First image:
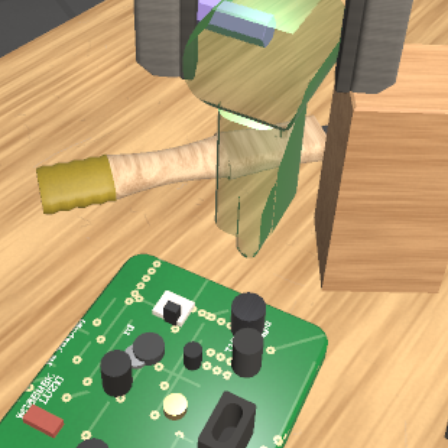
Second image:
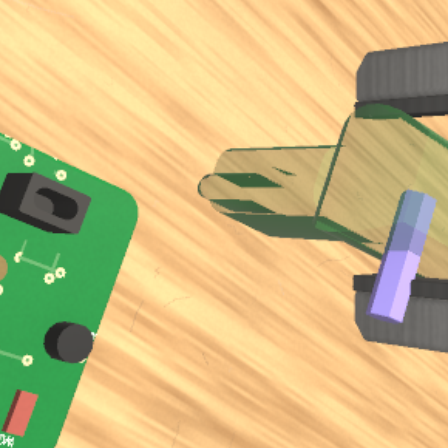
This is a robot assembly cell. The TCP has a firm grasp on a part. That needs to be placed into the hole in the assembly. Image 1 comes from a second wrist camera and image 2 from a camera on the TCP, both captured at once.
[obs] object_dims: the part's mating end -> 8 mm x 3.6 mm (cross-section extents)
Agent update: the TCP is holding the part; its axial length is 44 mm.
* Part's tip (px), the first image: (253, 244)
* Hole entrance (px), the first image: (227, 422)
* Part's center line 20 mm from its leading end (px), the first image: (261, 147)
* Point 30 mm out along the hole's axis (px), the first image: (233, 328)
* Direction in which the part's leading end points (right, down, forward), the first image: [-0.06, 0.78, 0.62]
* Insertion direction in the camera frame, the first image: [-0.06, 0.78, 0.63]
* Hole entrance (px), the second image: (56, 203)
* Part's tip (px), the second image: (214, 192)
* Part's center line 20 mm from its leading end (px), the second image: (309, 194)
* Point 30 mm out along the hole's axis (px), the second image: (151, 206)
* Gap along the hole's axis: 49.1 mm
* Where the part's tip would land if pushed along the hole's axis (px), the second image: (45, 191)
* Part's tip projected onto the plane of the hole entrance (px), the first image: (239, 413)
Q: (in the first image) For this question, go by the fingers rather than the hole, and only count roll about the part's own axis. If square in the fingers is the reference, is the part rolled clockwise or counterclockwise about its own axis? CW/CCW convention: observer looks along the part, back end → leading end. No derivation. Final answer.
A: Clockwise
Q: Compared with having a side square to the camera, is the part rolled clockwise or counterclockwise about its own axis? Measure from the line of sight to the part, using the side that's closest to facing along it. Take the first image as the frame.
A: Clockwise
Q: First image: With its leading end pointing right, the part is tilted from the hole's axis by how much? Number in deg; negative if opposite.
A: 0
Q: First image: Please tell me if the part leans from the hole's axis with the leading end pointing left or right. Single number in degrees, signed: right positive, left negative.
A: 0
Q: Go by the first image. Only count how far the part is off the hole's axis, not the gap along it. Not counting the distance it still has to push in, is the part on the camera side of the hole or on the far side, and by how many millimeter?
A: On the far side, 1.9 mm.
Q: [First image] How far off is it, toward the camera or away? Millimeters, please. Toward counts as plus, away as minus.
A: -1.9 mm
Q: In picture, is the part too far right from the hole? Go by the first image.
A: Yes
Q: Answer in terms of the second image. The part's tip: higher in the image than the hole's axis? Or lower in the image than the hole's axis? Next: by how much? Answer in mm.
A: 2.1 mm higher
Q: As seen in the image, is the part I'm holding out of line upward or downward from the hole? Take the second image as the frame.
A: upward
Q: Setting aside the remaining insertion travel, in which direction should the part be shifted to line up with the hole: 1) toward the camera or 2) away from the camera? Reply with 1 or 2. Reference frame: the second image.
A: 2
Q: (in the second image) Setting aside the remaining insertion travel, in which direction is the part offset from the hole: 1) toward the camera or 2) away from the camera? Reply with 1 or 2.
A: 1
